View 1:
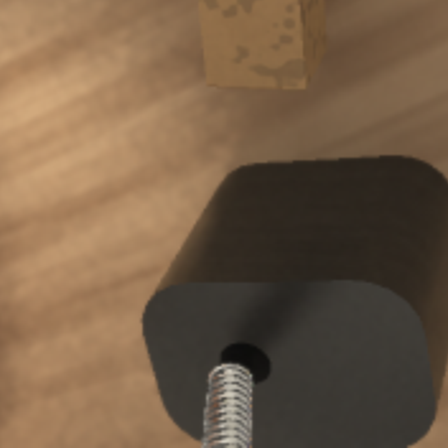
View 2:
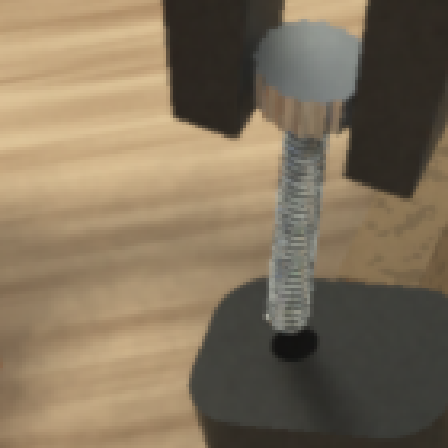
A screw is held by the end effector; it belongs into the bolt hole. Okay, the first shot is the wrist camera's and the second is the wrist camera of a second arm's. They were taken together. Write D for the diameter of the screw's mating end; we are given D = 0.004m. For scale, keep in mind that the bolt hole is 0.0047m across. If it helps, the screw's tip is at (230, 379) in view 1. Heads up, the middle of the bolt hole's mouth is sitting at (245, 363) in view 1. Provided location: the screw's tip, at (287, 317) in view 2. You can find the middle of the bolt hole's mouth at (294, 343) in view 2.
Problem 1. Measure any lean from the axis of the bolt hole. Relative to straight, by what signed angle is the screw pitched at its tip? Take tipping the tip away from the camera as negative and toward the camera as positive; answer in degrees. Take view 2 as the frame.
-8°
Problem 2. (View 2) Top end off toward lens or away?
toward
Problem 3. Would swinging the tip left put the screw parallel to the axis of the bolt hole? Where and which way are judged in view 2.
No
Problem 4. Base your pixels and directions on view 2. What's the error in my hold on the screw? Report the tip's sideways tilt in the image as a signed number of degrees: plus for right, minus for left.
-12°
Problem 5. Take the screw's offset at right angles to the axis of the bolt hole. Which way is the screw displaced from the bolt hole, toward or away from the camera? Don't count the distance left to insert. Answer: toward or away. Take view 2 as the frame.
away
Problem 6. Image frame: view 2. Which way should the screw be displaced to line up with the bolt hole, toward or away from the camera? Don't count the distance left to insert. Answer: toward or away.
toward
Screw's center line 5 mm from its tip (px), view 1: (228, 415)
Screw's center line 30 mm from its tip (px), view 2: (310, 91)
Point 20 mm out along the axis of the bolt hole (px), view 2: (258, 190)
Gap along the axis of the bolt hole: 3.0 mm
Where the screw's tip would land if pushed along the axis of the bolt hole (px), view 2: (292, 339)
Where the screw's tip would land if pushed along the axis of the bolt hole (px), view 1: (240, 358)
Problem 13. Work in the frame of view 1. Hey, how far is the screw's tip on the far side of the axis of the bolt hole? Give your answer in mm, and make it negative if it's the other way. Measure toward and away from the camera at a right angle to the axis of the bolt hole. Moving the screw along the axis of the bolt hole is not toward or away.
-0.3
